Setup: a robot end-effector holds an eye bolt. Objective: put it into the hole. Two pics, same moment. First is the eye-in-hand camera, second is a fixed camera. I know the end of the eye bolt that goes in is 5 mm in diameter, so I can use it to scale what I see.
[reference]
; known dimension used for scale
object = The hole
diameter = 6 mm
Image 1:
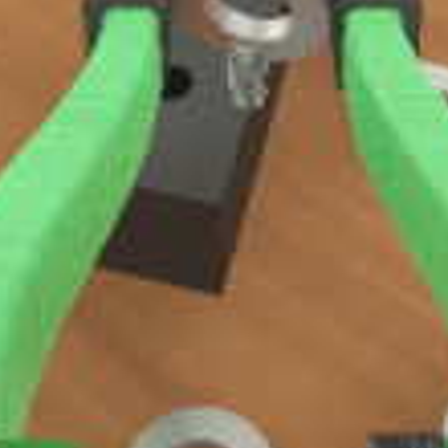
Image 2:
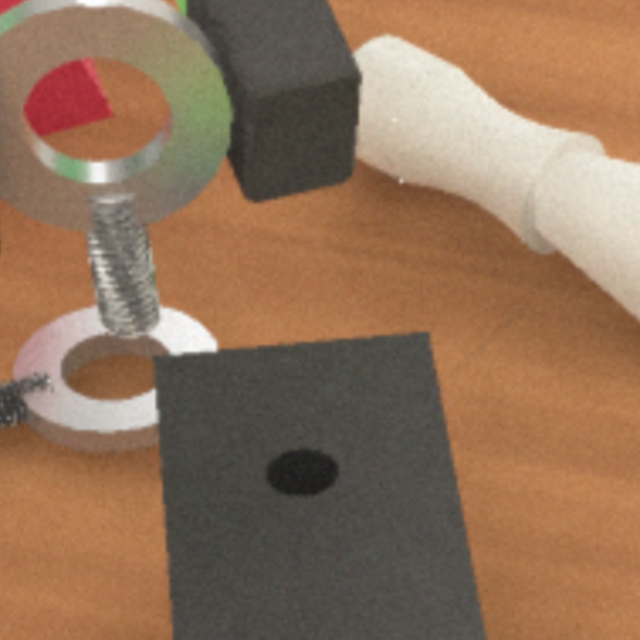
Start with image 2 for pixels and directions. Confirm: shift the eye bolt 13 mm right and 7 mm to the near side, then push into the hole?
Yes. It's already straight, so go ahead.
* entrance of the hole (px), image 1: (172, 81)
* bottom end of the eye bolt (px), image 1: (247, 93)
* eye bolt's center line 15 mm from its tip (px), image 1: (250, 25)
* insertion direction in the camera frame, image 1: [0.00, 0.62, 0.79]
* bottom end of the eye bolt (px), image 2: (131, 321)
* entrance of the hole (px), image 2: (302, 472)
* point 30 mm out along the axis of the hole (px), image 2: (277, 171)
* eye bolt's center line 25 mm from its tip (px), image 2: (87, 54)
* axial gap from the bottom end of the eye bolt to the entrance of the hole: 12 mm
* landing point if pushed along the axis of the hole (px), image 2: (145, 431)
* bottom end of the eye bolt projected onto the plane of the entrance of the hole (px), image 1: (246, 142)
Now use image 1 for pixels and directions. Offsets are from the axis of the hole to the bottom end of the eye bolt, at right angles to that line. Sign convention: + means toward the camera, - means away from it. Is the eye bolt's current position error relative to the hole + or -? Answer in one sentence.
The error is +.
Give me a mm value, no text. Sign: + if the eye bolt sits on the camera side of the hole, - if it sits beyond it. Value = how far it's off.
10
